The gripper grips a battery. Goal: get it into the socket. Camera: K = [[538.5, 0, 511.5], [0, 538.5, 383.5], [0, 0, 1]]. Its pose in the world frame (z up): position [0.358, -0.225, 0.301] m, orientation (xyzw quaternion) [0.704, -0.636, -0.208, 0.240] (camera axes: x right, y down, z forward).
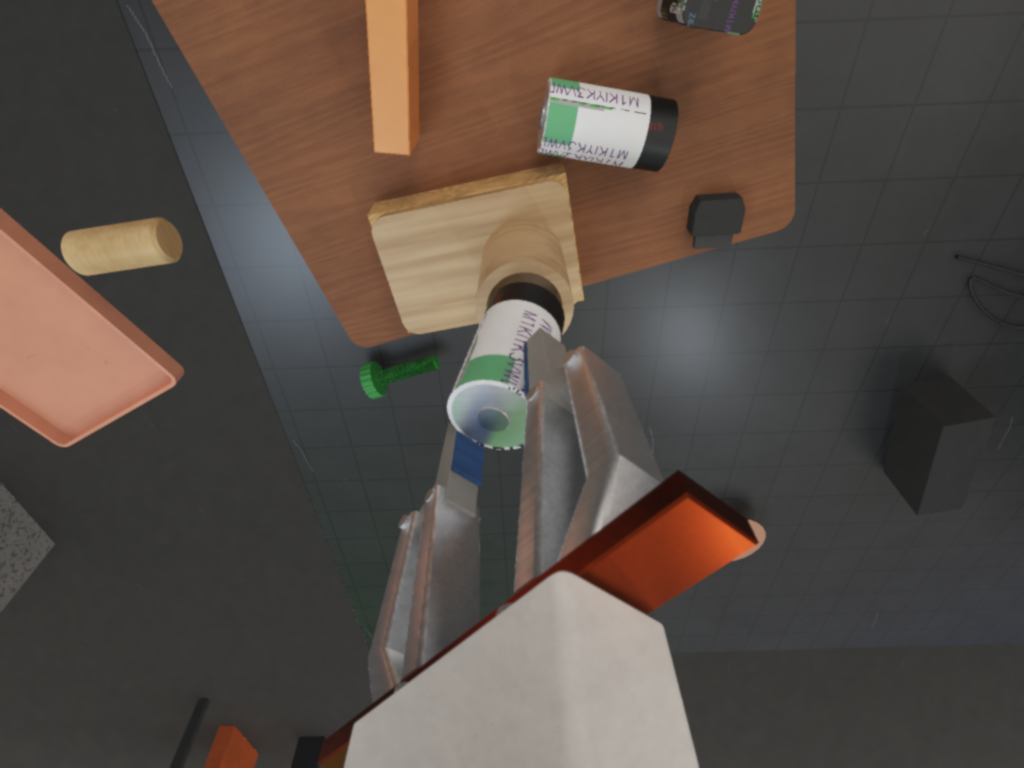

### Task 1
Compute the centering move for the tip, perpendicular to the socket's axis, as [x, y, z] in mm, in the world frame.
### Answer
[-2.2, 0.2, 0.2]
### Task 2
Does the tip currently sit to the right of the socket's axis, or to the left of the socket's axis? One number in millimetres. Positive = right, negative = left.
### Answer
0.6
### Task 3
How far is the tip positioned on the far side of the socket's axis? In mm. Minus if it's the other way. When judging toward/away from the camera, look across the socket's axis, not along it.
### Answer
-2.1
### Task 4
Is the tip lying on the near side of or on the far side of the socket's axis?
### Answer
Near side
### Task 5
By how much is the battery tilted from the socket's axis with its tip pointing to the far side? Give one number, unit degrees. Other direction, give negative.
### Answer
-9
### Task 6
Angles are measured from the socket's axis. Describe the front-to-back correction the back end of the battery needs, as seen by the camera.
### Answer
Leaning toward the camera
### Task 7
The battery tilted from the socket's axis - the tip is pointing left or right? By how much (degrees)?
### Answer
12 deg right
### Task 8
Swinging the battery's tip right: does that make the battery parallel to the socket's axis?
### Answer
No
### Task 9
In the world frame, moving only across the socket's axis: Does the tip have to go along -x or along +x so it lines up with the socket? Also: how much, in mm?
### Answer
2.2 mm -x
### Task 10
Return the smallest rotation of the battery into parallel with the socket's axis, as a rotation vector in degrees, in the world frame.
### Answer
[10, 11, -1]
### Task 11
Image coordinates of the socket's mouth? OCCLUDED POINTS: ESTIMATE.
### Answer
[524, 308]
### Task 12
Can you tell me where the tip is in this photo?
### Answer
[526, 315]
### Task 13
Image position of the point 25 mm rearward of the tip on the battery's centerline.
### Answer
[514, 352]
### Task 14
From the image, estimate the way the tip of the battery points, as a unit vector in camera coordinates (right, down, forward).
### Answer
[0.20, -0.66, 0.73]
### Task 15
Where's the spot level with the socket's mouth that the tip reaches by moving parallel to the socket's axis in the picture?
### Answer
[525, 304]
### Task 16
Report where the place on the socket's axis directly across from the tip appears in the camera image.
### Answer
[524, 320]
